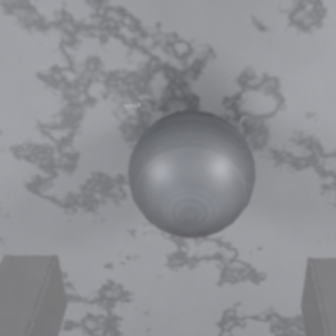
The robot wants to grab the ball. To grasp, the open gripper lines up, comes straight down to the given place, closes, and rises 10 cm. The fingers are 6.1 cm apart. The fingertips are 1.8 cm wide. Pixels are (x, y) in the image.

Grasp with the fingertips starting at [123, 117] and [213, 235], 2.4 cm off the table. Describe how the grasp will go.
It's held firmly, and lifts cleanly.
